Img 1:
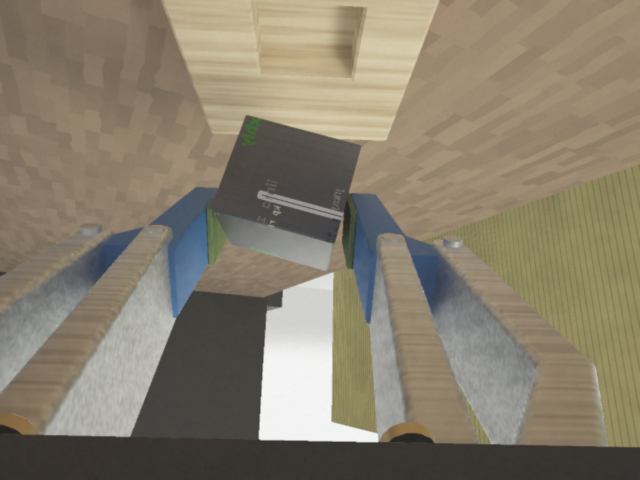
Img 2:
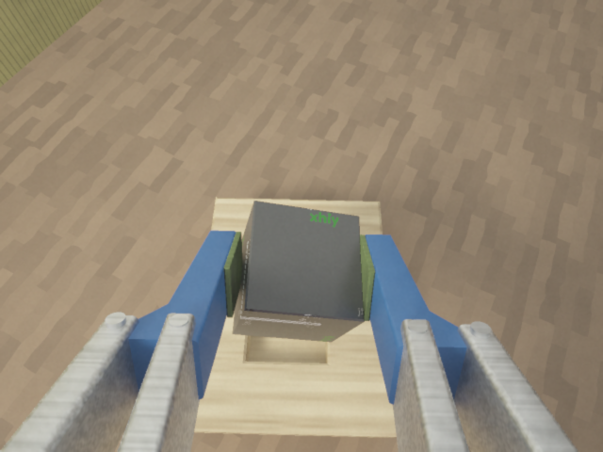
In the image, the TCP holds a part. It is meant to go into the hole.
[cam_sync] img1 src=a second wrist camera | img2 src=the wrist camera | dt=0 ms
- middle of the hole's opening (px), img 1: (306, 46)
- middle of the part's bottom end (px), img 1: (303, 156)
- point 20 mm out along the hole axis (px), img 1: (304, 89)
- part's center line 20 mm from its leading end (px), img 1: (287, 205)
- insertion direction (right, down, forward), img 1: [0.03, -0.96, 0.29]
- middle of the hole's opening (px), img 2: (288, 320)
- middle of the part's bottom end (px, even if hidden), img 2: (284, 289)
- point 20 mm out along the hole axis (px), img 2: (287, 309)
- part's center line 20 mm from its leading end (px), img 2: (296, 273)
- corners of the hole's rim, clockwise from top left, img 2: (251, 282), (327, 284), (327, 363), (245, 360)
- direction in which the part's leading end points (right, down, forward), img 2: [-0.25, 0.45, 0.86]
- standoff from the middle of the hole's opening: 49.2 mm
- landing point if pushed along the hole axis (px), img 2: (287, 321)
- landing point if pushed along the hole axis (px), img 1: (307, 46)

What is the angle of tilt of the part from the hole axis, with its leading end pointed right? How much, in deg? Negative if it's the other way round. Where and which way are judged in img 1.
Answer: 14

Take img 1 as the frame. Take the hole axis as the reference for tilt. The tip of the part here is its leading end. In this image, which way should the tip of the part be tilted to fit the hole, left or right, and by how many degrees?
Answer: Left, 14 degrees

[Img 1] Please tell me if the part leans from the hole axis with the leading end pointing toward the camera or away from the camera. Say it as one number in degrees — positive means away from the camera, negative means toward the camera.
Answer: 0

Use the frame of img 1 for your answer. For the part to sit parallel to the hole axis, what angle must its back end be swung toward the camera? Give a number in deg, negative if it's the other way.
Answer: 0

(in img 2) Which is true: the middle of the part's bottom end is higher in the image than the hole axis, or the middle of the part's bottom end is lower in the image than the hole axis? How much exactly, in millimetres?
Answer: 0.1 mm lower
